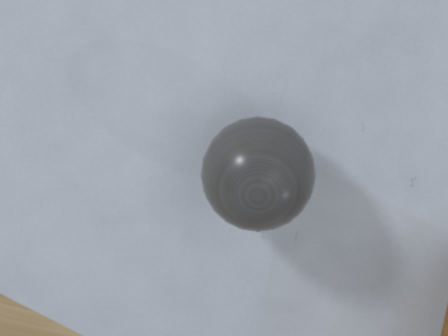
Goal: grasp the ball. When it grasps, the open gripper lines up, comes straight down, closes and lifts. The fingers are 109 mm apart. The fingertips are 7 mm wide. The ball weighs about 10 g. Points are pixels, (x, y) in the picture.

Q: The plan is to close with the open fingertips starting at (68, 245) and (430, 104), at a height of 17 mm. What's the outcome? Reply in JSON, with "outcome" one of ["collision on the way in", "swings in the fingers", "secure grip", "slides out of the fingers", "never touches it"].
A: {"outcome": "secure grip"}
